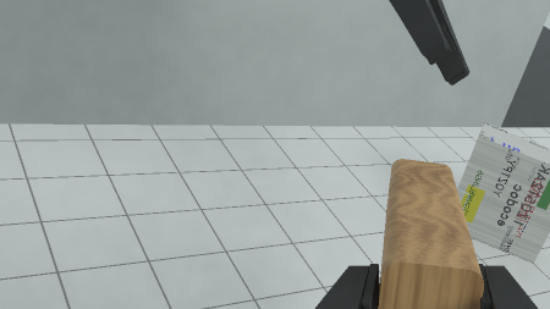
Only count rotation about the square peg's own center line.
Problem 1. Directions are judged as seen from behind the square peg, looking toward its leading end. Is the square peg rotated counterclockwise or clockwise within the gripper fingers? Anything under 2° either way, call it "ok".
Clockwise
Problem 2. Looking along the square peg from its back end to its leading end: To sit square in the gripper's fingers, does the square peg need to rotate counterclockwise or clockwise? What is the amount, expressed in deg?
Counterclockwise, 8°
